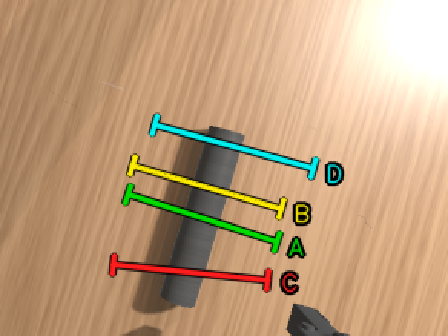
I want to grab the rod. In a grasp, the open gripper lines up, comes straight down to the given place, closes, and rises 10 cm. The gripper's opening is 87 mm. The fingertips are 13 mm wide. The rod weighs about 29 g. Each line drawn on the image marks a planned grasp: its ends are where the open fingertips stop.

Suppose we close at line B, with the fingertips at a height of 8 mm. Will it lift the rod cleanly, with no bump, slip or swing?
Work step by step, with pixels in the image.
Open fingertips: (132, 165) and (281, 208)
Way in: clear.
The fingers overlap it by 13 mm from their tips.
Width at the pads: 19 mm
Once gripped, the pads press on it head-on.
Weight: about 29 g
Center of mass: (202, 215), 15 mm horizontally from the middle of where it's gripped
The pads can hold that.
Answer: Yes
